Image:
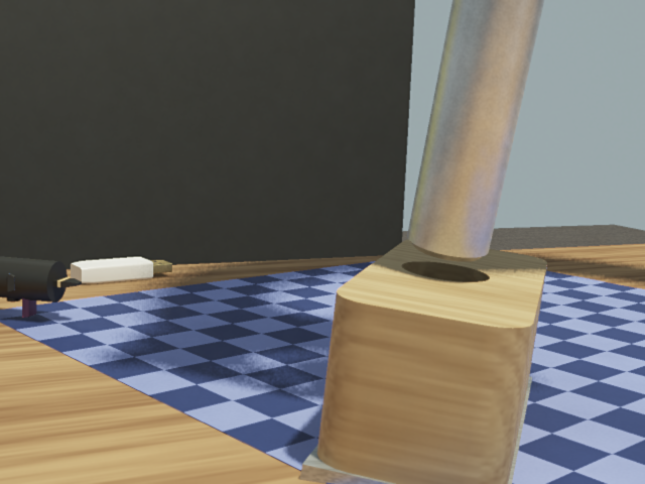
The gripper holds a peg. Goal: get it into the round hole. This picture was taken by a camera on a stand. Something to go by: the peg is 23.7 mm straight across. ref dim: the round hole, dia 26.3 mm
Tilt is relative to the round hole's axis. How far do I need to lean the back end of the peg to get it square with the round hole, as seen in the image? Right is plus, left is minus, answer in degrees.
-4°

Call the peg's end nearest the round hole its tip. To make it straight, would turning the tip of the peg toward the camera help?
Yes

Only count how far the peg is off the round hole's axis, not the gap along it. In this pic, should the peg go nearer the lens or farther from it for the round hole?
Farther

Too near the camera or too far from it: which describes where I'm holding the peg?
Too near the camera.

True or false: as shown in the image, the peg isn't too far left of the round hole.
False
